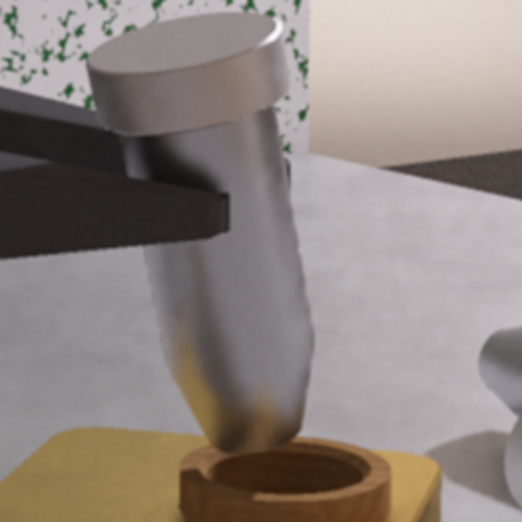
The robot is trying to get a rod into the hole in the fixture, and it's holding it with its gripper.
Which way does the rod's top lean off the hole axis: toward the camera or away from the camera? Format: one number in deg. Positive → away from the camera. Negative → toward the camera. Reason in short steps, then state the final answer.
If it were straight, the rod would be seen about 73° from end-on
It's seen about 65° from end-on
Its top leans 73 - 65 = 8° toward the camera, so its bottom points away from the camera
So: -8
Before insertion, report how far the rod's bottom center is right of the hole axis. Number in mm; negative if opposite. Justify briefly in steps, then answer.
Bottom at (255, 431), hole at (284, 467)
Gap along the axis ≈ 6.5 mm
Pushed straight in, it lands at (255, 464)
Its miss has a component of 29.4 px left
Scale that way ≈ 5.28 px/mm
Offset = 29.4 / 5.28 = 5.6 mm
So: -5.6
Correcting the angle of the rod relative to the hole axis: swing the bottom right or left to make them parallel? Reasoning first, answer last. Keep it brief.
Bottom at (255, 431)
50 mm back along its center line: (209, 186)
If it were straight, that would be at (256, 172)
The difference has a component of 46.5 px left
At about 5.46 px/mm, that's 46.5 / 5.46 = 8.5 mm
Its top leans asin(8.5 / 50) = 10° that way, so its bottom points right
So: Left
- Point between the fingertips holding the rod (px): (257, 197)
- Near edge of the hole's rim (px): (284, 492)
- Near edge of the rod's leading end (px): (256, 452)
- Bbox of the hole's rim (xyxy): [207, 443, 363, 492]
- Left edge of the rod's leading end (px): (208, 438)
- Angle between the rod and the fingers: 83 degrees
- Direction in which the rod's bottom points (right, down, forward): [0.20, 0.92, 0.34]
